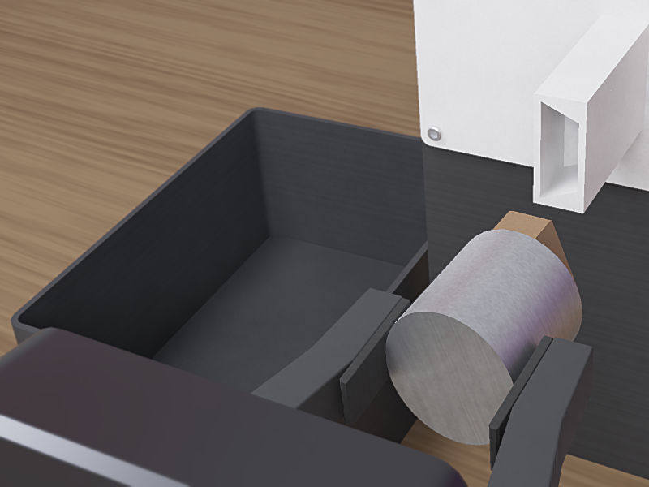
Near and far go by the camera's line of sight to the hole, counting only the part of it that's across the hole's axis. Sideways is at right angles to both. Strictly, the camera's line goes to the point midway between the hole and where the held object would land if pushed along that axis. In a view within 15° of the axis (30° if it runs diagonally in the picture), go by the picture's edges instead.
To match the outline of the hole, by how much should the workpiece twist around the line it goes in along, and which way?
Clockwise, 23°.
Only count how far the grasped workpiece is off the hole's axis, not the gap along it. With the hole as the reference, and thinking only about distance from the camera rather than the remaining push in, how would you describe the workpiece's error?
Further from the camera than the target
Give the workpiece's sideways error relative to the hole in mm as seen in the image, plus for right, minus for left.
+13 mm
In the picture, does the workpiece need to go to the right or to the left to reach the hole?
It needs to go to the left.
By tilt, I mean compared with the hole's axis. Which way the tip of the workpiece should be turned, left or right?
It should be turned to the left.
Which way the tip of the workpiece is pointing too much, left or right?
It points too much to the right.
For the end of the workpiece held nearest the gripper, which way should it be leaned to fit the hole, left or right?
right
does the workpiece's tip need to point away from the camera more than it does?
no
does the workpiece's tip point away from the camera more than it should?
yes
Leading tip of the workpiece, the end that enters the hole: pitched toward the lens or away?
Away
